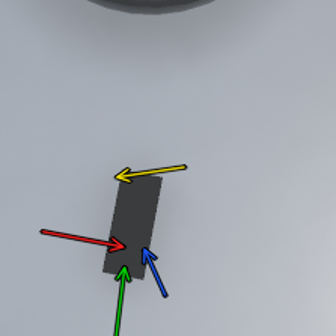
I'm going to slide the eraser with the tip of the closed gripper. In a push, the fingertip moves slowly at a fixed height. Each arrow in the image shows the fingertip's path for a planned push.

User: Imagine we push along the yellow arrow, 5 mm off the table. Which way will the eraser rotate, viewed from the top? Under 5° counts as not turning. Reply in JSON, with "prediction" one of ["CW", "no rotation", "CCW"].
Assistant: {"prediction": "CCW"}
